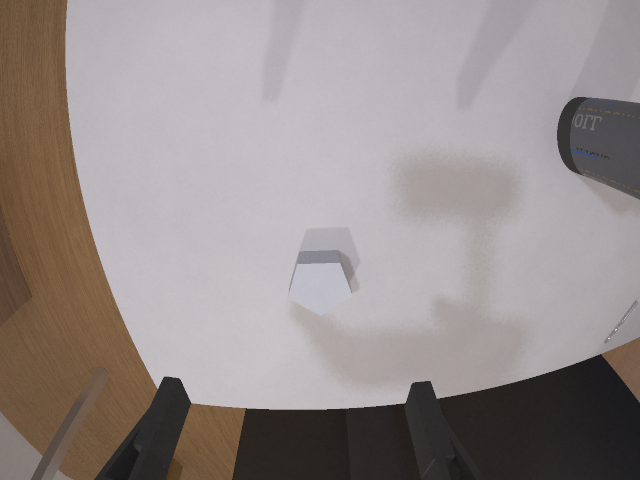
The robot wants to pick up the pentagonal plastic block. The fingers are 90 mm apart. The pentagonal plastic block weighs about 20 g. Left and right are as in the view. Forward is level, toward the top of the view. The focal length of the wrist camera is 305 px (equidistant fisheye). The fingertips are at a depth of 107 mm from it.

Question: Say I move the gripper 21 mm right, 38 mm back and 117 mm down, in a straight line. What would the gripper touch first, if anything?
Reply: The table

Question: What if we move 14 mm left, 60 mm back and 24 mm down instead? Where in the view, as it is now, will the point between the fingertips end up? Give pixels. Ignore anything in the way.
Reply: [277, 425]

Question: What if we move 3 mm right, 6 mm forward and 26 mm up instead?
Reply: [297, 450]

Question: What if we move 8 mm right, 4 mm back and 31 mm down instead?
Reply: [314, 353]

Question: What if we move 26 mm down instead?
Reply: [297, 354]

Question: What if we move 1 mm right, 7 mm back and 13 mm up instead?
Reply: [296, 436]

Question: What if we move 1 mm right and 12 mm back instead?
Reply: [298, 416]

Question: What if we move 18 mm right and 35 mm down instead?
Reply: [336, 341]
